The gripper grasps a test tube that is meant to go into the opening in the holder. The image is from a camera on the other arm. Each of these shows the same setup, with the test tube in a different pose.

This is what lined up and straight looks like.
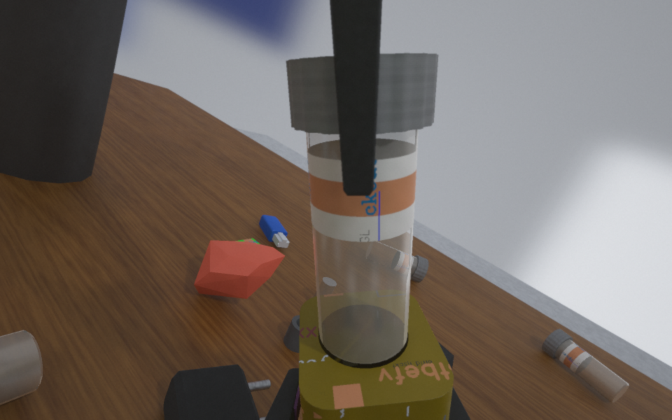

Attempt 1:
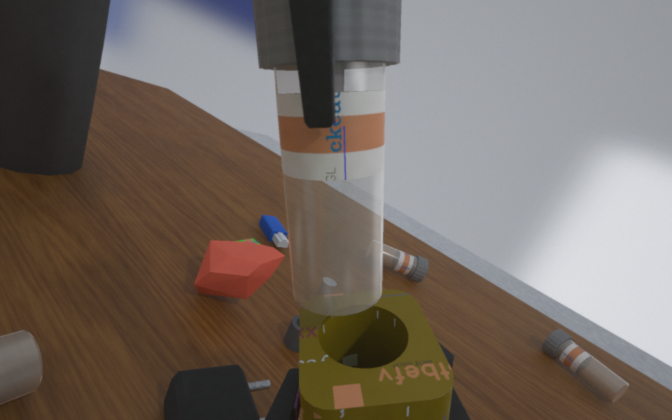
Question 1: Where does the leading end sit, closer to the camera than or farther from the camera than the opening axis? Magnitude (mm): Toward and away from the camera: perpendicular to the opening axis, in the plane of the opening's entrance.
farther, 2.7 mm
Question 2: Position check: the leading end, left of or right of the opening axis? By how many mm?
left, 6.6 mm
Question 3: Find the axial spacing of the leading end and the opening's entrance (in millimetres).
11.7 mm

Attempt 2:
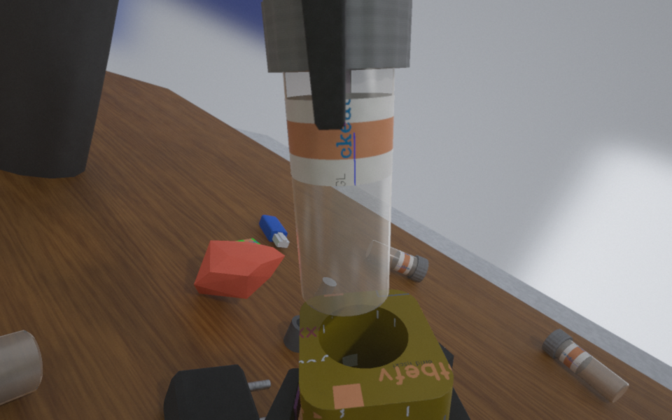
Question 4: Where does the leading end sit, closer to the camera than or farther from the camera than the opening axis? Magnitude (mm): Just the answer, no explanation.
farther, 4.2 mm
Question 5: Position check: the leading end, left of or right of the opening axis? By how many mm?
left, 4.7 mm
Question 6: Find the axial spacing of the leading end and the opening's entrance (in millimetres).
10.8 mm

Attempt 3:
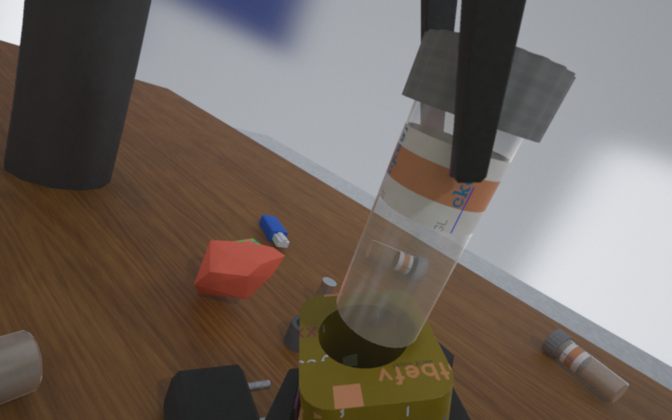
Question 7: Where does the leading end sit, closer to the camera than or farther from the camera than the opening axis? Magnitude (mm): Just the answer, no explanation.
farther, 2.5 mm
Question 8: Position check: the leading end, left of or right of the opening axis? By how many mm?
right, 3.7 mm
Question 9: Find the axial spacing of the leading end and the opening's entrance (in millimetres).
3.8 mm

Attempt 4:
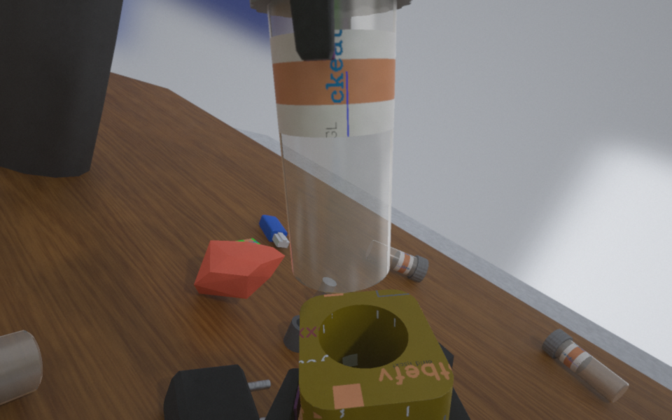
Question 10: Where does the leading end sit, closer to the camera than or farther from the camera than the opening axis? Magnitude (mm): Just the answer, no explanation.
closer, 1.7 mm
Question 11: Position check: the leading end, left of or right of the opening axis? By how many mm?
left, 5.4 mm
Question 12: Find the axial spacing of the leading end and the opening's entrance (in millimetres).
21.8 mm
